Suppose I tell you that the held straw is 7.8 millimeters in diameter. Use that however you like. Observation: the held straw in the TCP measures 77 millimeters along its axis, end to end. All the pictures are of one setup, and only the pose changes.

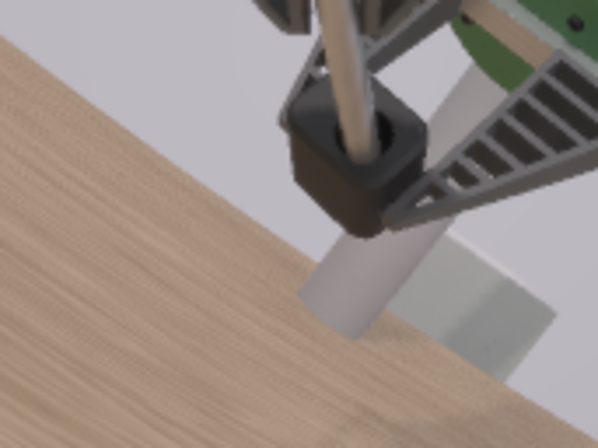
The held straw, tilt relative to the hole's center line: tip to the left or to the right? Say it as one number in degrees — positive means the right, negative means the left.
+6

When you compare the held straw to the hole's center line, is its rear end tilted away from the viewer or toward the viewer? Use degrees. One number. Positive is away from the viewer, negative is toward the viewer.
0

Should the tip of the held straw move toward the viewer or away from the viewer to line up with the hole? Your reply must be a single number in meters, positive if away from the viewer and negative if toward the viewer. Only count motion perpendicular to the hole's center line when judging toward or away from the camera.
+0.0047

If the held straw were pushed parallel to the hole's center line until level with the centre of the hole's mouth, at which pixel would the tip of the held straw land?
(363, 151)

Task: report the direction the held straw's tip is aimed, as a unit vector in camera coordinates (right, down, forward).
[0.11, 0.58, 0.81]

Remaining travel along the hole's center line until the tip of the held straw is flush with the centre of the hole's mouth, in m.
0.0006 m

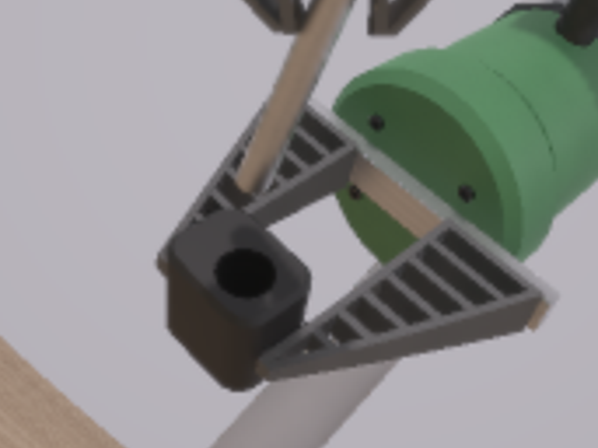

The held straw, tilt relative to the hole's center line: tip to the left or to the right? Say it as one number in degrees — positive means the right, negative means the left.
-11

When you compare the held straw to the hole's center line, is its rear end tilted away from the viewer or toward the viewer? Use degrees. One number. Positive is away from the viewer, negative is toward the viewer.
-3

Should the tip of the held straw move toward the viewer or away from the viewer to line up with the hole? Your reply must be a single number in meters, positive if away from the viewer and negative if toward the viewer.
-0.0135

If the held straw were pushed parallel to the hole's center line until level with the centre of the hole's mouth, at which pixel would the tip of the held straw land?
(247, 227)

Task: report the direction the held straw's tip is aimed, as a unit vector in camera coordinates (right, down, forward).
[-0.33, 0.70, 0.63]

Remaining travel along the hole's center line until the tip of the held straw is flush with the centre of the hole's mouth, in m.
0.0166 m

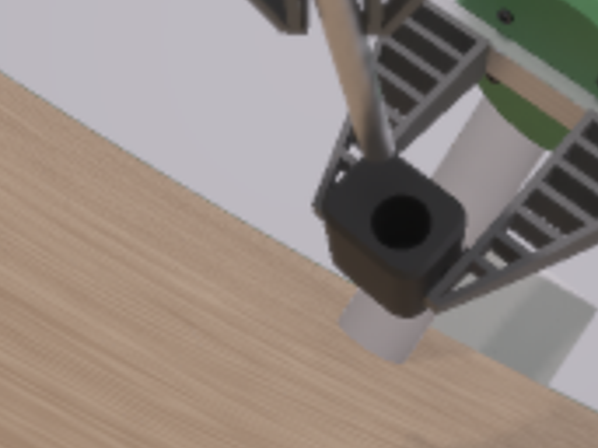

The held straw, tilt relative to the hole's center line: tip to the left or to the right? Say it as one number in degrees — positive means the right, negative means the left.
+6

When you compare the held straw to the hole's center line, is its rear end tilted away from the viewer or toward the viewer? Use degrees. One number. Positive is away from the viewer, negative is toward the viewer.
0

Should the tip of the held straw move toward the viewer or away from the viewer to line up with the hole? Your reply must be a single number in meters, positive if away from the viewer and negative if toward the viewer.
-0.0150

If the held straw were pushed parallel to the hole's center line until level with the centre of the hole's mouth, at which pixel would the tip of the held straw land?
(379, 166)

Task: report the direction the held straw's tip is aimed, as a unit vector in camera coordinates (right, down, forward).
[0.17, 0.57, 0.80]

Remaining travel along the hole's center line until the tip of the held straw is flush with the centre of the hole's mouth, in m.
0.0091 m

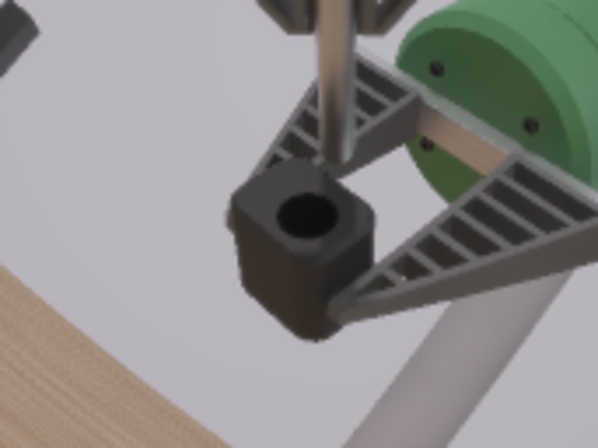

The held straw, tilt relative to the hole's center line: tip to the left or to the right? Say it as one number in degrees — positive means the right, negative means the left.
0

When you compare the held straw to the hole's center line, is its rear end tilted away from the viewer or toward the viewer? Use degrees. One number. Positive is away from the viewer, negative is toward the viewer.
-18

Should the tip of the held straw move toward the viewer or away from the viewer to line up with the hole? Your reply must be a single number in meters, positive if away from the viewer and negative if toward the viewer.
-0.0132

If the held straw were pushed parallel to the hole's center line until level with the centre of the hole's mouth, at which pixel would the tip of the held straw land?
(337, 173)

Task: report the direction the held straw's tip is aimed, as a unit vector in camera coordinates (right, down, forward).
[0.01, 0.58, 0.82]

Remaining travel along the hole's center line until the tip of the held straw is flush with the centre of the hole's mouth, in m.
0.0082 m

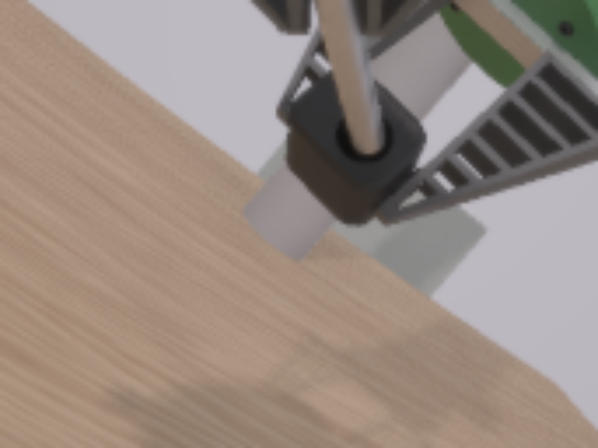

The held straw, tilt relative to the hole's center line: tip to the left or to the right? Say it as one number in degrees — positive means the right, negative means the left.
+13

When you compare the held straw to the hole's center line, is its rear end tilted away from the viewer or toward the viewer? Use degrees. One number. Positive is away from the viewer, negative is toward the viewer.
0

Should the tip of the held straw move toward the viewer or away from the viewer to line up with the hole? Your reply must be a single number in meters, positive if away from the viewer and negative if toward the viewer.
+0.0042

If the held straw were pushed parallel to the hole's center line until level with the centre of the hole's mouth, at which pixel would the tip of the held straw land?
(364, 152)

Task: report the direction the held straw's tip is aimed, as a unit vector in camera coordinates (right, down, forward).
[0.13, 0.53, 0.84]

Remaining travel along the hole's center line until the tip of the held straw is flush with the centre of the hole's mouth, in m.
0.0091 m
